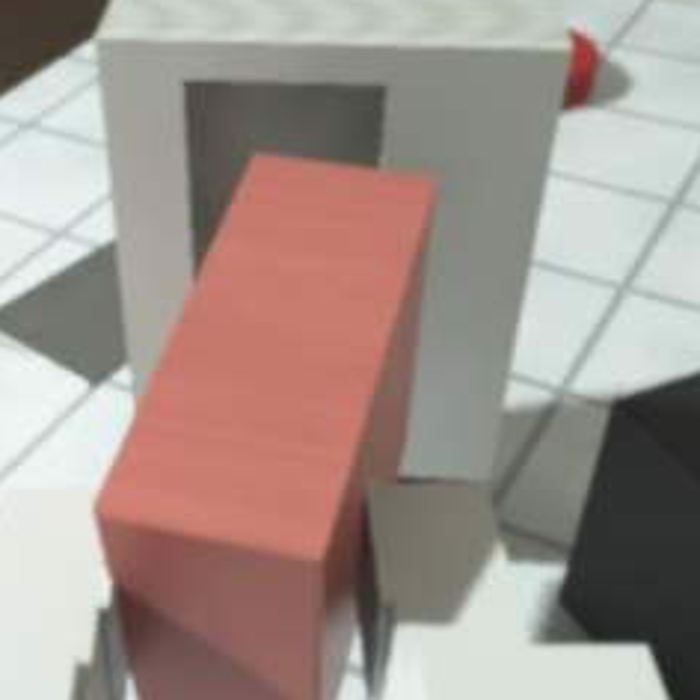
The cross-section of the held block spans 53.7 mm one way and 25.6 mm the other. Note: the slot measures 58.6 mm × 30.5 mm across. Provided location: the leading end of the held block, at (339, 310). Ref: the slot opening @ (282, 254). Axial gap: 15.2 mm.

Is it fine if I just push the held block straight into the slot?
Not yet. Swing the held block's back end 10° right and 8° toward the camera, pivoting on its leading end. Shift the held block 10.1 mm left. Then push it straight in.
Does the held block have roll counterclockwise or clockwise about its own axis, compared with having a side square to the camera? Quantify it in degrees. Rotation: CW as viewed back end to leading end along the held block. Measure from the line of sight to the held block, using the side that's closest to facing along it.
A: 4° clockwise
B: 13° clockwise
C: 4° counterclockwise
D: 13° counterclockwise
D
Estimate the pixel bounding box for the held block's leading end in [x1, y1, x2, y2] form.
[259, 154, 433, 436]
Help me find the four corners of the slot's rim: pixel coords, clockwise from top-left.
(182, 79), (388, 85), (363, 396), (198, 388)
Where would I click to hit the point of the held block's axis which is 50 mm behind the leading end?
(253, 561)
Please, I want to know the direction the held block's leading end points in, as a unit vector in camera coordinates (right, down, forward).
[0.28, -0.77, 0.57]
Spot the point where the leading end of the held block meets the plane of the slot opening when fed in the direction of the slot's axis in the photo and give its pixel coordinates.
(343, 257)
